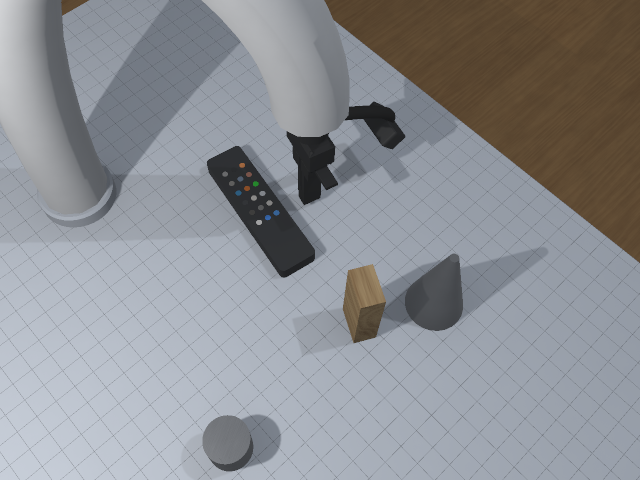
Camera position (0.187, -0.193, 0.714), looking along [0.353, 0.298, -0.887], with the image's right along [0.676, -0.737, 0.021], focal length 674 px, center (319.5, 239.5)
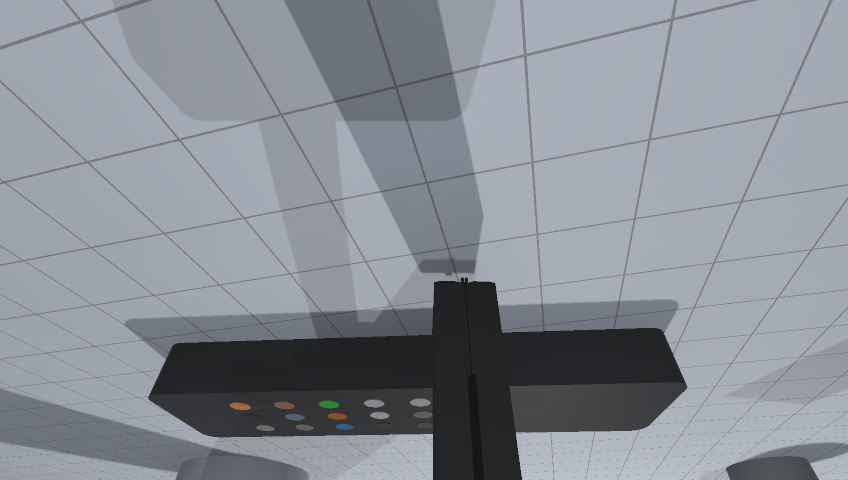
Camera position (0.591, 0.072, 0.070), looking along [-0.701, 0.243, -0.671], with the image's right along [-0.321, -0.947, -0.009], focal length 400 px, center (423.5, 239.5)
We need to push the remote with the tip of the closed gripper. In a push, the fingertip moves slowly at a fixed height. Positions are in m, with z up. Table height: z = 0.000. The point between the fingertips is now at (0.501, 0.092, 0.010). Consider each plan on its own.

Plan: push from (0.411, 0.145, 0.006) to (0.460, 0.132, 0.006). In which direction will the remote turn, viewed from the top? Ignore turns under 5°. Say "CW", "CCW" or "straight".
CW

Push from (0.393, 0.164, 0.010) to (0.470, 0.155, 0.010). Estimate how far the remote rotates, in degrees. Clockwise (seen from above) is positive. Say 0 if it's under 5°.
29

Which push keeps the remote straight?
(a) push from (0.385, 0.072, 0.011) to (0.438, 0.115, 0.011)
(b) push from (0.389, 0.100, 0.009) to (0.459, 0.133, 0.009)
(b)
